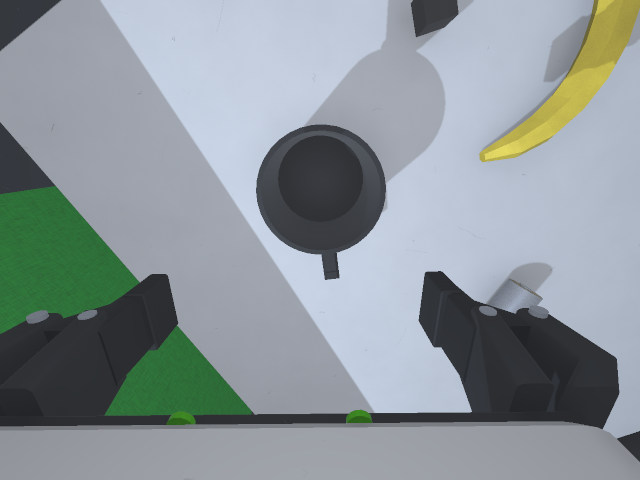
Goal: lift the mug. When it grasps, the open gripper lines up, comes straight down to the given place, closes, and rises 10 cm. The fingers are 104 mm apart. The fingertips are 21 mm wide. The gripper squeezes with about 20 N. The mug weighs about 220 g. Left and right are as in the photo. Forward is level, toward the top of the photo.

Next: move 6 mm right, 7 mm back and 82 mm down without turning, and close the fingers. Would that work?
No.
